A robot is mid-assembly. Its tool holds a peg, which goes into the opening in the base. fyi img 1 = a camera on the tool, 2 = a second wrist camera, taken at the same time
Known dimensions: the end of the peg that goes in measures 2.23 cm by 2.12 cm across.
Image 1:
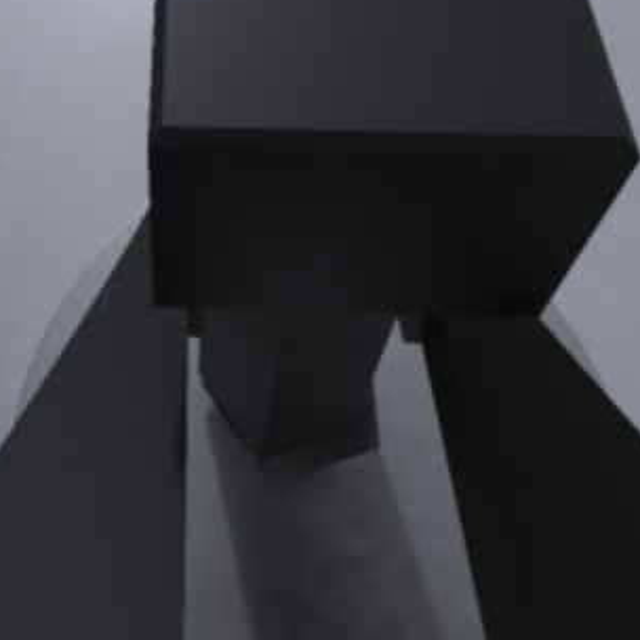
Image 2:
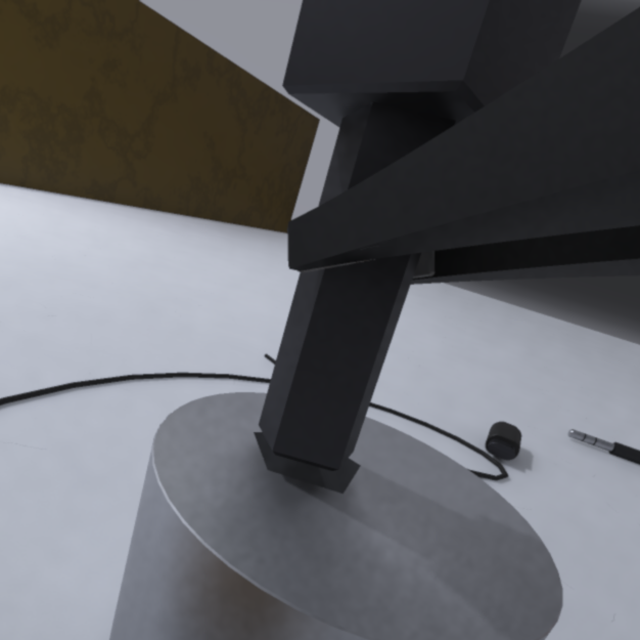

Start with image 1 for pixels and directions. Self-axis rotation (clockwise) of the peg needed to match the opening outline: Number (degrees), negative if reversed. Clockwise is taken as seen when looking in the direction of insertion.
0

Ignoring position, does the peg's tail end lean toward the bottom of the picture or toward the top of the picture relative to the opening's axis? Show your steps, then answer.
Tip at (280, 377)
50 mm back along its center line: (313, 215)
If it were straight, that would be at (289, 252)
The difference has a component of 37.5 px toward the top of the picture
At about 9.45 px/mm, that's 37.5 / 9.45 = 4.0 mm
Its tail end leans asin(4.0 / 50) = 5° that way, so its tip points toward the bottom of the picture
Answer: Up

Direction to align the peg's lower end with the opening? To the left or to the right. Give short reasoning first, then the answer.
Tip at (280, 377), opening at (295, 382)
Gap along the axis ≈ 2.7 mm
Pushed straight in, it lands at (279, 382)
Its miss has a component of 15.9 px to the left
Scale that way ≈ 6.97 px/mm
Offset = 15.9 / 6.97 = 2.3 mm
Answer: Right

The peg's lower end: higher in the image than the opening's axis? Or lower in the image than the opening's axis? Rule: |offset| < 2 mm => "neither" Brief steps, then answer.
Tip at (280, 377), opening at (295, 382)
Gap along the axis ≈ 2.7 mm
Pushed straight in, it lands at (279, 382)
Its miss has a component of 0.5 px toward the top of the picture
Scale that way ≈ 7.65 px/mm
Offset = 0.5 / 7.65 = 0.1 mm
Answer: neither

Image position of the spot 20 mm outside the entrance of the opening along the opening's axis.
(300, 342)

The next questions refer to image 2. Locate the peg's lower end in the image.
(304, 448)

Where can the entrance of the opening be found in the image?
(306, 457)

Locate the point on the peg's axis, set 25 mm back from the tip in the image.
(337, 339)

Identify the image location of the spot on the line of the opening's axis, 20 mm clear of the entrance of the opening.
(335, 376)

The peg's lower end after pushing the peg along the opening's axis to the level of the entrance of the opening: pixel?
(300, 458)

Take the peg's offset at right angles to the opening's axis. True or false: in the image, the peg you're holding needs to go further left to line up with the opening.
False

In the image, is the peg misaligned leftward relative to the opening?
Yes

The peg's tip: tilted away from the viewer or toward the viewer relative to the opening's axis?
Toward
